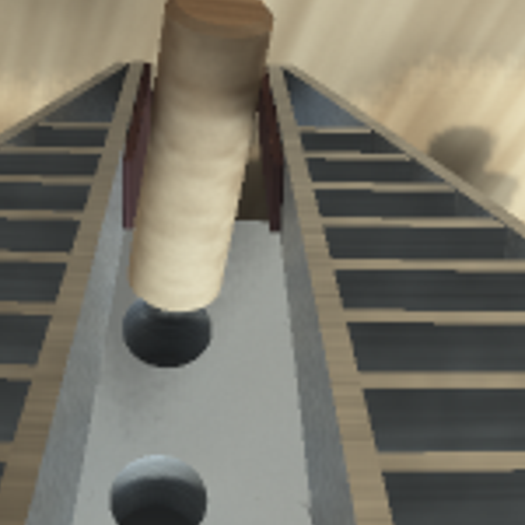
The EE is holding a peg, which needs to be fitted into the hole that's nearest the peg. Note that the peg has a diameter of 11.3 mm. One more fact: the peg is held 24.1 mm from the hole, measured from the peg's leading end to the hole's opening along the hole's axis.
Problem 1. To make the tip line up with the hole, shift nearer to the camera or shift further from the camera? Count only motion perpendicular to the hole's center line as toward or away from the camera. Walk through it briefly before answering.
Tip at (173, 285), hole at (167, 328)
Gap along the axis ≈ 24.1 mm
Pushed straight in, it lands at (167, 378)
Its miss has a component of 49.5 px nearer to the camera
Scale that way ≈ 6.2 px/mm
Offset = 49.5 / 6.2 = 8.0 mm
Final answer: Further
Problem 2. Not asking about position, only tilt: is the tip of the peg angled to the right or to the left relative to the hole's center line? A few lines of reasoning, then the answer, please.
Tip at (173, 285)
30 mm back along its center line: (209, 70)
If it were straight, that would be at (182, 123)
The difference has a component of 25.3 px to the right
At about 9.73 px/mm, that's 25.3 / 9.73 = 2.6 mm
Its rear end leans asin(2.6 / 30) = 5° that way, so its tip points to the left
Final answer: Left
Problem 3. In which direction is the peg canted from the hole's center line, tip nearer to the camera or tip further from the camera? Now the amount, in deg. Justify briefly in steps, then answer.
Tip at (173, 285)
30 mm back along its center line: (209, 70)
If it were straight, that would be at (182, 123)
The difference has a component of 63.2 px further from the camera
At about 7.23 px/mm, that's 63.2 / 7.23 = 8.7 mm
Its rear end leans asin(8.7 / 30) = 17° that way, so its tip points nearer to the camera
Final answer: Nearer, 17°
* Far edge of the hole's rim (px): (169, 290)
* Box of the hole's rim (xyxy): [122, 290, 211, 367]
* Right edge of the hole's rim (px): (212, 330)
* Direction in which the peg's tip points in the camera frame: [-0.11, 0.82, 0.57]
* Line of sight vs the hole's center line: 30°
